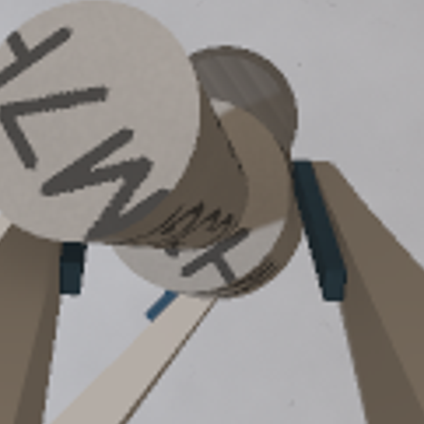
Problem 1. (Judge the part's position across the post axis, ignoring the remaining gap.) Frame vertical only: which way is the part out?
Toward the bottom
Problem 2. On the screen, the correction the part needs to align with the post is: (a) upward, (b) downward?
(a) upward
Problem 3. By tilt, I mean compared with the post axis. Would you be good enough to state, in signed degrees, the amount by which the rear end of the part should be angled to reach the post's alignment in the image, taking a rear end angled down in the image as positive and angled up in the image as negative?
+7°
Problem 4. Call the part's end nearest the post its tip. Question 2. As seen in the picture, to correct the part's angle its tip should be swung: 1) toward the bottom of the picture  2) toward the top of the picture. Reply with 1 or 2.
2
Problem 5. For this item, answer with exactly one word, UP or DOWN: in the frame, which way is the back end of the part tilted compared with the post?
UP
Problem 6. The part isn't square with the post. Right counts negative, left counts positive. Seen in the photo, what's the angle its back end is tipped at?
12°
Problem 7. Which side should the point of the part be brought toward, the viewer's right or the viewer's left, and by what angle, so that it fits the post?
The viewer's left, 12°
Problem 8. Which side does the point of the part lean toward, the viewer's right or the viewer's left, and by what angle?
The viewer's right, 12°
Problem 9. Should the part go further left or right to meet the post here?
right
